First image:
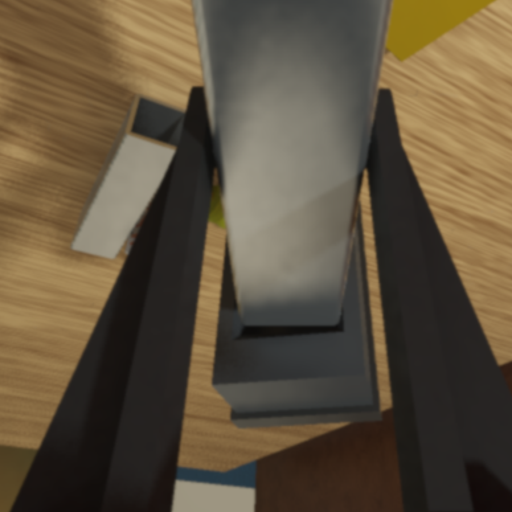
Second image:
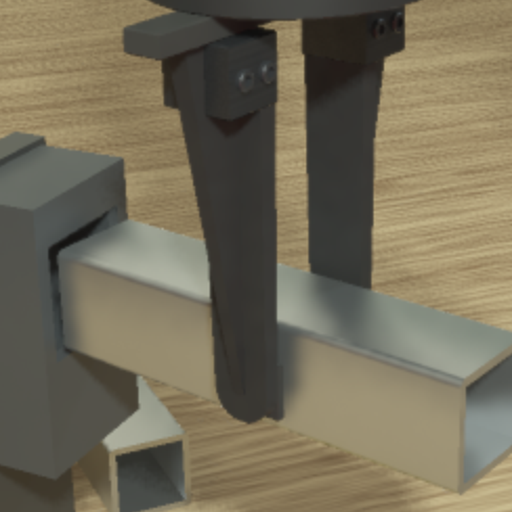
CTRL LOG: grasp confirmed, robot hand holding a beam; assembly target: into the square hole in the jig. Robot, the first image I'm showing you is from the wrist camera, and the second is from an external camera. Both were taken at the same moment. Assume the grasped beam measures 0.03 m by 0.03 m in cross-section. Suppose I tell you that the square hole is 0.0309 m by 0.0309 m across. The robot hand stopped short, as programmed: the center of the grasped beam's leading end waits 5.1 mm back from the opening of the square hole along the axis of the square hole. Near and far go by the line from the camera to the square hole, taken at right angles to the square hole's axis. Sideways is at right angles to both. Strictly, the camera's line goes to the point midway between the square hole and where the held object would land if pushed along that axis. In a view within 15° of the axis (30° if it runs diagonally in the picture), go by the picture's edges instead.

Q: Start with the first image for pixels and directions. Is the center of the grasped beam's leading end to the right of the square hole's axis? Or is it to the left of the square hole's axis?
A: right

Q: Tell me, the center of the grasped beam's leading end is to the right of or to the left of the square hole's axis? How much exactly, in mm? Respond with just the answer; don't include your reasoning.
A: right, 1.2 mm

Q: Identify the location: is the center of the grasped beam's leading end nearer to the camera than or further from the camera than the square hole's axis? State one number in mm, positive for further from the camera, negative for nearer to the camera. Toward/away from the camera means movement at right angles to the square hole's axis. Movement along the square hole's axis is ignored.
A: -1.9

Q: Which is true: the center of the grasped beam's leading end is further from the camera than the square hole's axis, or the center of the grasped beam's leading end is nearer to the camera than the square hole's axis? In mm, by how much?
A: nearer, 1.9 mm

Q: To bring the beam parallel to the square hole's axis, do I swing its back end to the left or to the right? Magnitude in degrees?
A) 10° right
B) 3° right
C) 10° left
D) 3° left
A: C

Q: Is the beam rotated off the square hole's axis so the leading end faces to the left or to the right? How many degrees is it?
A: left, 10°
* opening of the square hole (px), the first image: (287, 282)
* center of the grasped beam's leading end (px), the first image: (290, 279)
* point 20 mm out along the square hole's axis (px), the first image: (275, 252)
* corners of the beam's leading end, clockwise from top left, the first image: (245, 237), (335, 237), (340, 325), (239, 325)
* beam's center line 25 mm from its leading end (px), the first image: (290, 236)
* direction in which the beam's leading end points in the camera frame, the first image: [-0.02, 0.67, 0.74]
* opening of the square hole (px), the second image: (87, 282)
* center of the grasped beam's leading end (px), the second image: (99, 283)
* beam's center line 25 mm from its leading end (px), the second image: (166, 305)
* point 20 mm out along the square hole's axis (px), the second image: (148, 294)
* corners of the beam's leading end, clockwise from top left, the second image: (57, 251), (133, 217), (138, 313), (64, 351)
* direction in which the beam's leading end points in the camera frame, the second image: [-0.78, -0.21, 0.60]
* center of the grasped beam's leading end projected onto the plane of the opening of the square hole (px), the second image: (84, 280)
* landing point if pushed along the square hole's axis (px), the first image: (292, 286)
